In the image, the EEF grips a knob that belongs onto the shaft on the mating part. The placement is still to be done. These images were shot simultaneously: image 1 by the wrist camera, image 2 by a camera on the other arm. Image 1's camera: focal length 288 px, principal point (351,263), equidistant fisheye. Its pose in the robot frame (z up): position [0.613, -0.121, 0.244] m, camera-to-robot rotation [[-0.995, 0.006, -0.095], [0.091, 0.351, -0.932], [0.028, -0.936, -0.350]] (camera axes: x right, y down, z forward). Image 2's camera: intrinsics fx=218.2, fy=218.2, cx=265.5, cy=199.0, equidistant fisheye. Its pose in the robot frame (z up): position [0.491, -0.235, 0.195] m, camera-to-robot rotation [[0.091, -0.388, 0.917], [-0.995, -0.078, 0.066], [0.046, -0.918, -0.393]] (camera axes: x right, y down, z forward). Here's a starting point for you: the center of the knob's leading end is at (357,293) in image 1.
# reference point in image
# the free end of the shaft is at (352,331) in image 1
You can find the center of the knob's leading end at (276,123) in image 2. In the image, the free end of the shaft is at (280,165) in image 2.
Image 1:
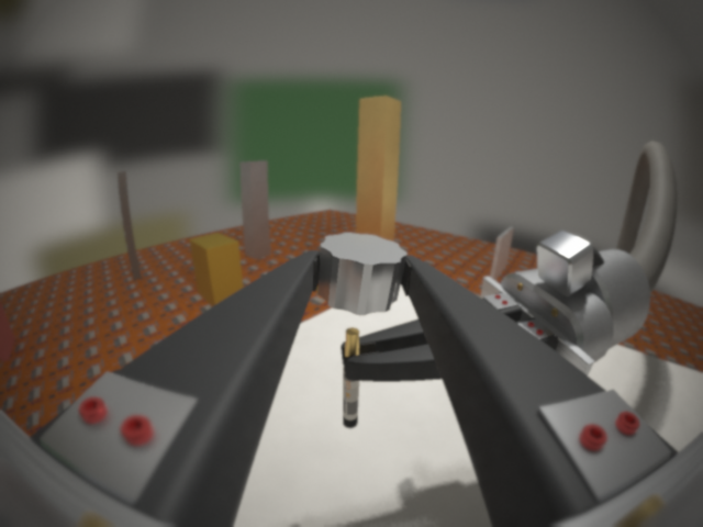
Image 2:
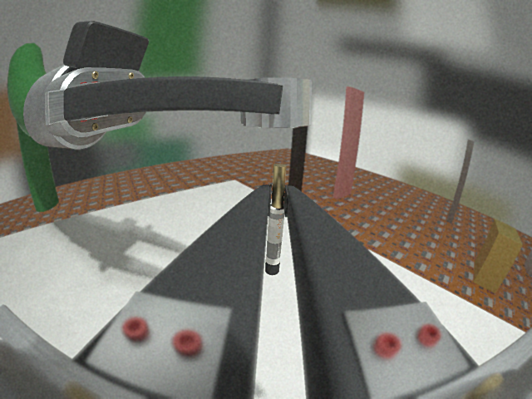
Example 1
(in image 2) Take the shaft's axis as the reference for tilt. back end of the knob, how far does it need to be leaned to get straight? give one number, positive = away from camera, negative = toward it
+5°

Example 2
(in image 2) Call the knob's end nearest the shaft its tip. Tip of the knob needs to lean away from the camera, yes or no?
No

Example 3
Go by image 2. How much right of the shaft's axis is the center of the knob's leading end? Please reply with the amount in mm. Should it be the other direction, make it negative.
-3.3

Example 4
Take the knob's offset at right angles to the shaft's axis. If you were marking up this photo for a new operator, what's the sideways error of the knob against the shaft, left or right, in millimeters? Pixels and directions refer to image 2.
Left, 3.3 mm

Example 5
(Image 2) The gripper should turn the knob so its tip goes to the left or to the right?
So the tip goes to the left.

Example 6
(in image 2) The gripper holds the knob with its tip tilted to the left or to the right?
The tip is tilted to the right.
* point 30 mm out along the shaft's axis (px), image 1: (353,272)
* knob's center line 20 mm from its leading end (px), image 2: (275,82)
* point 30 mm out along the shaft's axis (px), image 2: (283,106)
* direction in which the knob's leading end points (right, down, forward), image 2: [0.02, 0.89, 0.46]
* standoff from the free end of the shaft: 21.6 mm
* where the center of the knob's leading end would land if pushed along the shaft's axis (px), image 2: (273,165)
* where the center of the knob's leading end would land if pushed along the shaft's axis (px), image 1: (356,335)

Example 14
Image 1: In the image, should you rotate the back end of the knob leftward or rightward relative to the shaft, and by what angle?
Leftward, 6°

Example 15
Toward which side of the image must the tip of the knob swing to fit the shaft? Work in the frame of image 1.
Right

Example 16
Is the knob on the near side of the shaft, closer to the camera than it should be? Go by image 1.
Yes

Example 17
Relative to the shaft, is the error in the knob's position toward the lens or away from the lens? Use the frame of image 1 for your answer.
Toward the lens

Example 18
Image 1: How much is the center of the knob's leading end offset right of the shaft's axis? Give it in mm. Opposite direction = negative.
1.7

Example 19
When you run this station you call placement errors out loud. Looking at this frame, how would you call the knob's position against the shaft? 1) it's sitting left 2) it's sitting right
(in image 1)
2
